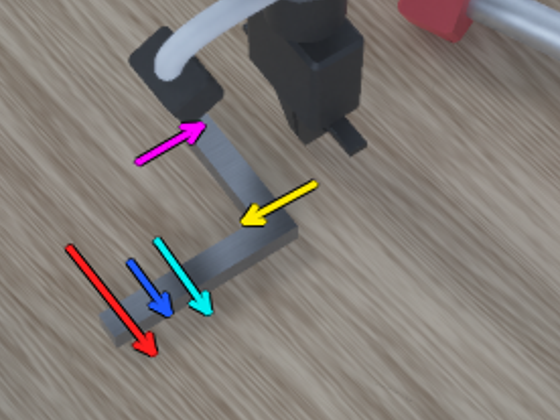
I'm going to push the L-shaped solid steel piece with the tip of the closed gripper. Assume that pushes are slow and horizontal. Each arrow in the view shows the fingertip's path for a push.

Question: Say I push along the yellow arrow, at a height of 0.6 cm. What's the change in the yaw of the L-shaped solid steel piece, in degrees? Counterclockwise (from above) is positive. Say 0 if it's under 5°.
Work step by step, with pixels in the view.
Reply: The push goes from (314, 184) to (244, 221).
In the view, it goes mostly left.
The center of mass is at (212, 235).
The push's line passes through the center of mass.
Pushing left, through the center of mass, slides it with almost no turn.
Answer: 0
